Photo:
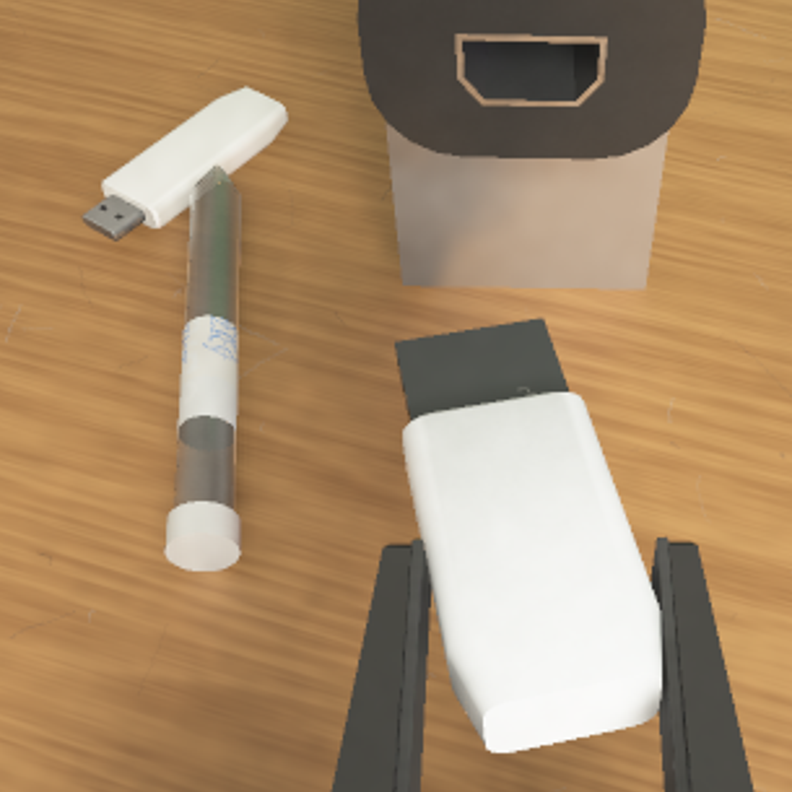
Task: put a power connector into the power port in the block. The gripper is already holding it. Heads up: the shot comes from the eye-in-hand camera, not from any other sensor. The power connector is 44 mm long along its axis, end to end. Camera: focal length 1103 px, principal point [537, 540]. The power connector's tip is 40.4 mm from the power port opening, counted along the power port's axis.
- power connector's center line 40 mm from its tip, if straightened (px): [458, 706]
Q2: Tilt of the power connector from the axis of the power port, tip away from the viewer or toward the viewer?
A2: away
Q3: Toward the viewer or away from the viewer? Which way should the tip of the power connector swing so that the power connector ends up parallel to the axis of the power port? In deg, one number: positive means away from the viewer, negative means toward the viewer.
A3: -7
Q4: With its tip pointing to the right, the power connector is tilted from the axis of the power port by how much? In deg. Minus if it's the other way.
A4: -12
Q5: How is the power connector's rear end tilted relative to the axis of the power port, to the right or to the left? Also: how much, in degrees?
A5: right, 12°
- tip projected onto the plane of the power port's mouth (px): [479, 112]
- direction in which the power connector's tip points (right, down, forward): [-0.22, -0.75, 0.62]
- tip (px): [471, 354]
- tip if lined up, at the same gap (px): [532, 316]
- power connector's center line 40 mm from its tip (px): [561, 671]
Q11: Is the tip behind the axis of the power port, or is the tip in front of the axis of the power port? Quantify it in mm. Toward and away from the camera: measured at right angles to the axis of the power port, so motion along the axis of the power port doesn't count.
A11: behind, 5.8 mm
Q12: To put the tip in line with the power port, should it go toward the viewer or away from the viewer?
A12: toward
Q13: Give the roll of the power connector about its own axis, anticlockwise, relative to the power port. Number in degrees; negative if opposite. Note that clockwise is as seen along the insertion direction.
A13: +2
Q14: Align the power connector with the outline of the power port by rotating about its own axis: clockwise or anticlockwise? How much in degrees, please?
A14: clockwise, 2°
